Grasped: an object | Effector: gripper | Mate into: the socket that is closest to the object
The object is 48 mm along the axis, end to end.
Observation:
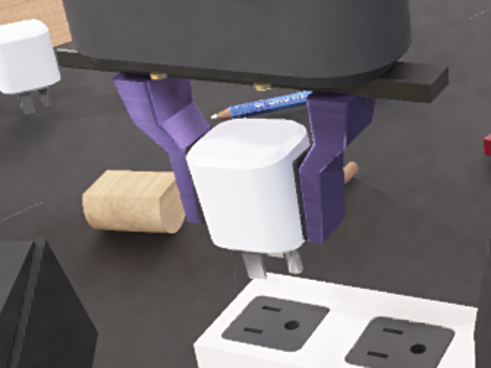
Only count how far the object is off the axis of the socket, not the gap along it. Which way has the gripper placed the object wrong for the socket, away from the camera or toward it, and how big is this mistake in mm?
Away from the camera, 8.6 mm.

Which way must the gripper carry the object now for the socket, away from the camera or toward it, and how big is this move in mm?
Toward the camera, 8.6 mm.

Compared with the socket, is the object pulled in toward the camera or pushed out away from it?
Pushed out

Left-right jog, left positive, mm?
4.4 mm

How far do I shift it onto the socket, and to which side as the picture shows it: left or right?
4.4 mm to the left

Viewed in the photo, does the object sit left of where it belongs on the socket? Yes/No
No

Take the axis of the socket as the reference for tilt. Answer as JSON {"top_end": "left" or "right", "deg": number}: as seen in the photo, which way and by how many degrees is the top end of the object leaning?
{"top_end": "left", "deg": 6}
